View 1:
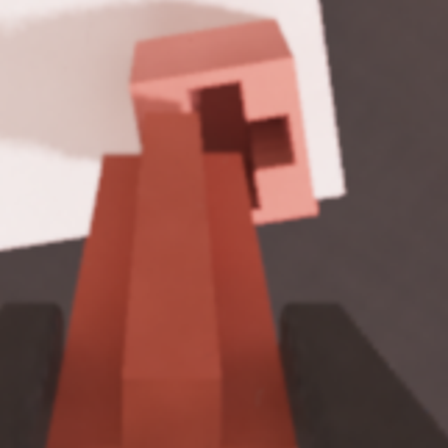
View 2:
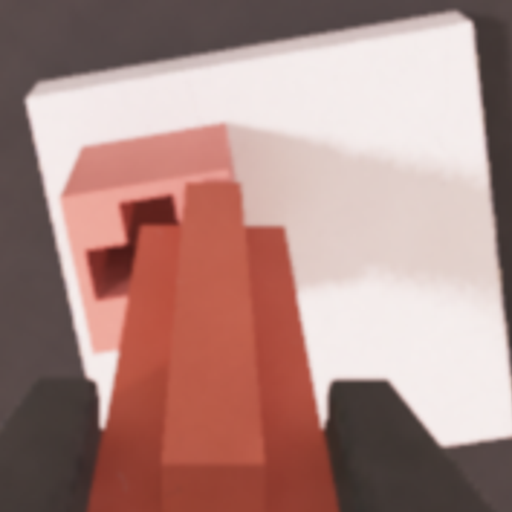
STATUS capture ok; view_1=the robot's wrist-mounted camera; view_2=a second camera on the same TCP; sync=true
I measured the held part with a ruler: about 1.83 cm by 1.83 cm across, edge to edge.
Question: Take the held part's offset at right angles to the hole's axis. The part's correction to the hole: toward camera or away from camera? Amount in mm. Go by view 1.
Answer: Toward camera, 2.4 mm.
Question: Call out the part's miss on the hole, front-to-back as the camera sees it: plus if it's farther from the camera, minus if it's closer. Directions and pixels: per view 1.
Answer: +2.4 mm
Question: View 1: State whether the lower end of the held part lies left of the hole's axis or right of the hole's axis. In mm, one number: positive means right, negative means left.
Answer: -7.4
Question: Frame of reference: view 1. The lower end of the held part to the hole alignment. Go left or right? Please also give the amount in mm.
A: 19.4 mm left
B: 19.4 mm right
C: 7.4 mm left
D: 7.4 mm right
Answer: D
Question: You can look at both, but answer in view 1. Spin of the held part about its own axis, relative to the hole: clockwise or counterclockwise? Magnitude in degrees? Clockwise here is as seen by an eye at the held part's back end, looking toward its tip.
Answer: Clockwise, 10 degrees
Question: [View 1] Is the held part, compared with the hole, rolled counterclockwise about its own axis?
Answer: No
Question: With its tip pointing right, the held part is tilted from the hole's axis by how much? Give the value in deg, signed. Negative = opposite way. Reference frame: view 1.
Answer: 0
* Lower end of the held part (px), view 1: (171, 178)
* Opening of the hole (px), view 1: (224, 150)
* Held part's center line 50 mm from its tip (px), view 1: (171, 340)
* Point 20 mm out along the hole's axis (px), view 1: (231, 197)
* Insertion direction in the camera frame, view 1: [0.00, -0.30, 0.95]
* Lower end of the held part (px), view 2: (213, 251)
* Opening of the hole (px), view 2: (158, 264)
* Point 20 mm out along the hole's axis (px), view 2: (151, 319)
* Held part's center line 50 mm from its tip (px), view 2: (213, 421)
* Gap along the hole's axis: 3.4 mm
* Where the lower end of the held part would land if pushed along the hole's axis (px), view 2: (213, 243)
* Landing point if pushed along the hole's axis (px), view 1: (171, 171)
